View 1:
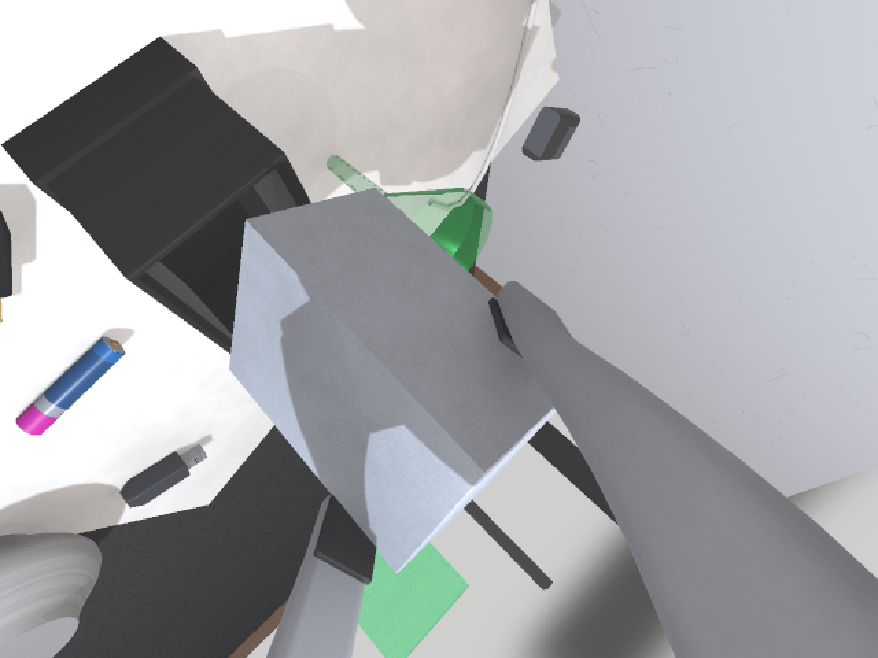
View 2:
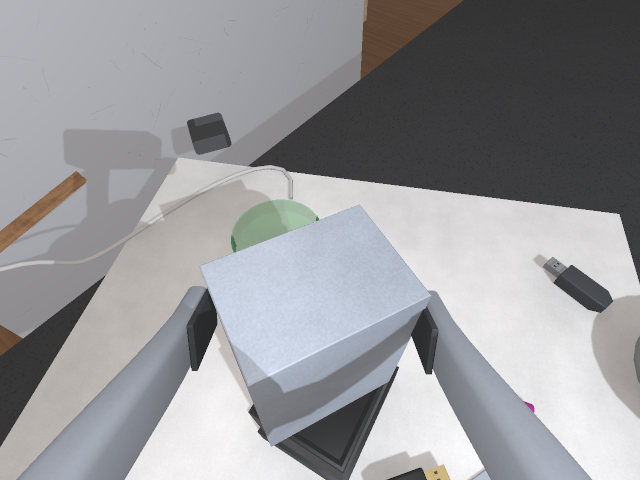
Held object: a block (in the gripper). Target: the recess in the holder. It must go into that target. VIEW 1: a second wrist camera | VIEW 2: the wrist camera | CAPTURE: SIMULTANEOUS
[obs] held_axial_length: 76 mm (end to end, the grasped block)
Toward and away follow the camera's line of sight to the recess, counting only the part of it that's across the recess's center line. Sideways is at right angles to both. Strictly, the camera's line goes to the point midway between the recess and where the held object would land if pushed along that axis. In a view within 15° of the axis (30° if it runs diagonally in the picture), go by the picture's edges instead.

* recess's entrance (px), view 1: (264, 277)
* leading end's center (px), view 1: (298, 280)
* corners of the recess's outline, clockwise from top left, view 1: (149, 276), (280, 172), (340, 278), (251, 356)
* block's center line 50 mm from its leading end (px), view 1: (416, 406)
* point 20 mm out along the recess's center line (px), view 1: (305, 318)
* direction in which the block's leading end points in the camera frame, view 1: [-0.68, -0.67, 0.29]
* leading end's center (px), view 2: (311, 370)
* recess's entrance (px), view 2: (329, 374)
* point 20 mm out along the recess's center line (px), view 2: (329, 360)
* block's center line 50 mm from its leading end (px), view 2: (312, 319)
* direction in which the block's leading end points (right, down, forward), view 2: [-0.02, 0.61, 0.79]
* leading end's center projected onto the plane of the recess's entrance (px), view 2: (312, 379)
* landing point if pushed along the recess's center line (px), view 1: (271, 255)

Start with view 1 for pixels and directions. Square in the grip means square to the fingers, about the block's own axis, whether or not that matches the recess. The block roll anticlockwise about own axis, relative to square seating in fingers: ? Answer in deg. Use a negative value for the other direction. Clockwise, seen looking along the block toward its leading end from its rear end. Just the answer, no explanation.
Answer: +28.1

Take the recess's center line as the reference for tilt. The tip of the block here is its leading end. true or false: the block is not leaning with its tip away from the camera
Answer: true

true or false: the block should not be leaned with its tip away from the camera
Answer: false

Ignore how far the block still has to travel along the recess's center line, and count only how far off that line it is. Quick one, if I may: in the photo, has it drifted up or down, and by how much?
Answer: Up, 6.3 mm

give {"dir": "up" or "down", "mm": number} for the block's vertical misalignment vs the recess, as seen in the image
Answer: {"dir": "up", "mm": 6.3}

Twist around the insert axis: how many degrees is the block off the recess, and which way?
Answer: 32.5°, clockwise

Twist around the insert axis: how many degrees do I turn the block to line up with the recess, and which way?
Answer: 32.5°, counterclockwise

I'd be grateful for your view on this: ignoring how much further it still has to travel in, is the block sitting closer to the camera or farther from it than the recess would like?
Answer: closer

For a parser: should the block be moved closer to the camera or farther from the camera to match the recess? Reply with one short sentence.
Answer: It should be moved farther from the camera.

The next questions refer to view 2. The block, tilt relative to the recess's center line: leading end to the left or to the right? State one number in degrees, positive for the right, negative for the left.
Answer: -3.6

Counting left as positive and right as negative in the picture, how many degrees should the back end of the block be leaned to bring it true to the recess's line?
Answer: 3.6°
